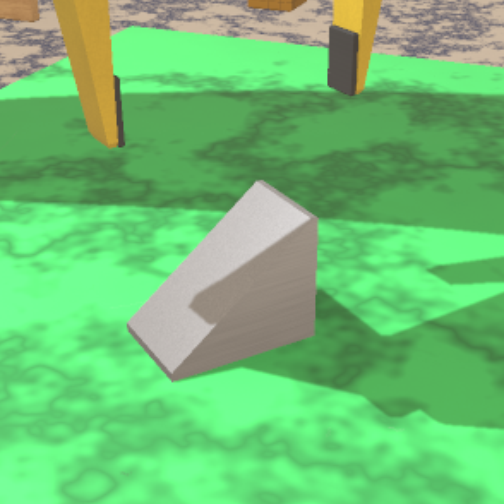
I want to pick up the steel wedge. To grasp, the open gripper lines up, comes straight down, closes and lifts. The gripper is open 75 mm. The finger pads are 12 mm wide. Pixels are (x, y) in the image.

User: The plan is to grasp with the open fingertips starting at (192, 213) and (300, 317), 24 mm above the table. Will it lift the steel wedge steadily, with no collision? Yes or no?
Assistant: Yes
